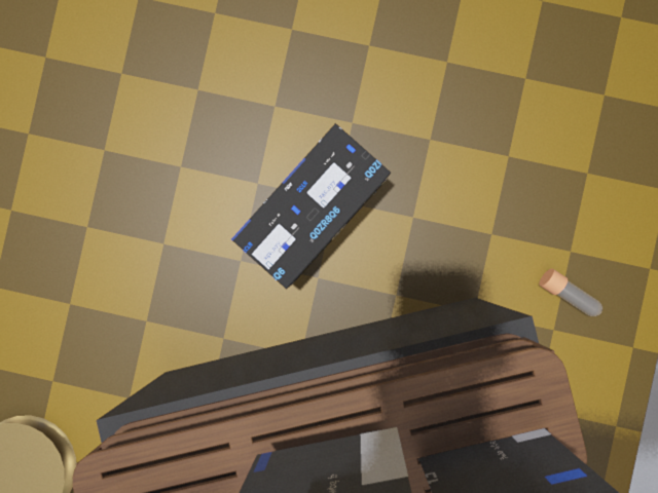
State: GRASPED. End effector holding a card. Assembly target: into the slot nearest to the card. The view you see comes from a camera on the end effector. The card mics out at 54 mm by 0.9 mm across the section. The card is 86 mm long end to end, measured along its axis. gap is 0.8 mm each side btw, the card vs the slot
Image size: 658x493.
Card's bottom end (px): (326, 441)
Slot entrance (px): (316, 425)
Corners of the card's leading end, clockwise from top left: (260, 453), (393, 427), (393, 430), (261, 455)
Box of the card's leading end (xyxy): [260, 427, 393, 455]
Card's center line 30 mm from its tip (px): (320, 480)
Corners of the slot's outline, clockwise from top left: (251, 437), (380, 406), (381, 412), (252, 443)
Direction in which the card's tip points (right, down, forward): [0.06, 0.00, 1.00]
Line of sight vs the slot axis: 20°
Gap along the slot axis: 20 mm
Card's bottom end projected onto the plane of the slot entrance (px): (327, 423)
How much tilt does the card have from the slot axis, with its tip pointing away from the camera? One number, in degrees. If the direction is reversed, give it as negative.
-1
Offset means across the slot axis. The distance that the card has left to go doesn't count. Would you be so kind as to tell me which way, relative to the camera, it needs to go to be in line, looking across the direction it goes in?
Away from the camera
